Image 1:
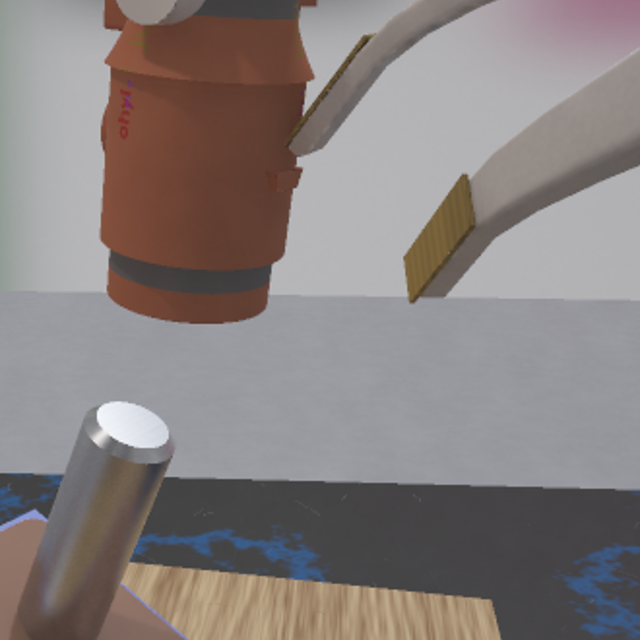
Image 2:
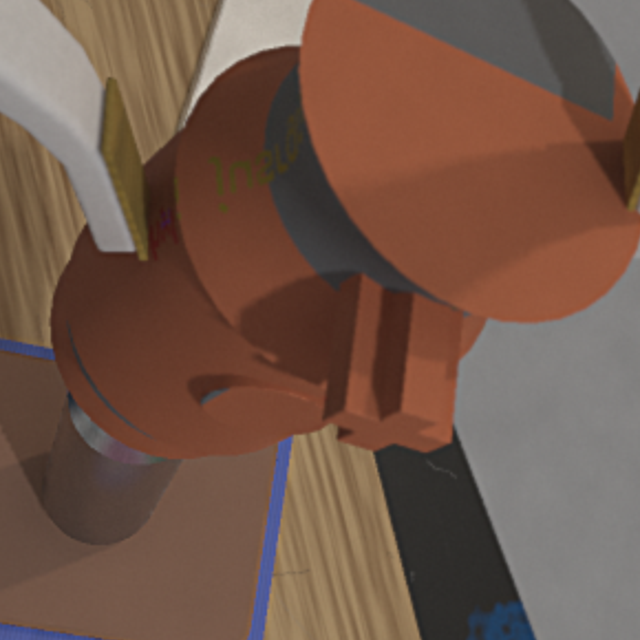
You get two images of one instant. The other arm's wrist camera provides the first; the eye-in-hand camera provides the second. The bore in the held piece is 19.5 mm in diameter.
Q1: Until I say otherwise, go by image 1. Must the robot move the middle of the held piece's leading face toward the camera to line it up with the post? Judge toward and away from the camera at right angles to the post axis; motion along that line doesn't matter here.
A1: yes
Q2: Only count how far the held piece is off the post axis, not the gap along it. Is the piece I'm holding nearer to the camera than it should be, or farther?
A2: It's farther than it should be.
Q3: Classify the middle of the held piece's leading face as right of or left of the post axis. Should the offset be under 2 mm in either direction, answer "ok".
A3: ok
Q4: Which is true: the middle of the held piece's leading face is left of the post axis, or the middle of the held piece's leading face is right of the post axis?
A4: right
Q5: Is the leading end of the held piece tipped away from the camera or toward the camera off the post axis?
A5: toward
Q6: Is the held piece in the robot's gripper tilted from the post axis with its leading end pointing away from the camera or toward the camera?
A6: toward
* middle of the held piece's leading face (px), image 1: [186, 297]
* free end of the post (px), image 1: [133, 424]
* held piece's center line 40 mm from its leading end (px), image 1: [209, 62]
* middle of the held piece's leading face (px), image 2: [170, 337]
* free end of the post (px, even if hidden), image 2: [141, 392]
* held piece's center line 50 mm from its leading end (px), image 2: [412, 171]
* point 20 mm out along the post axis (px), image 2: [162, 341]
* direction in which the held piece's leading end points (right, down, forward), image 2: [-0.56, 0.29, 0.78]
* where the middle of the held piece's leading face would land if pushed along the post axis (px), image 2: [140, 408]
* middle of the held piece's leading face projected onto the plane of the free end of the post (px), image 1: [139, 420]
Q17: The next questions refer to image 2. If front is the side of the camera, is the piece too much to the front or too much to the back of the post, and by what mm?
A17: Too much to the front, 2.0 mm.
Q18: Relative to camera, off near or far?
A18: Near
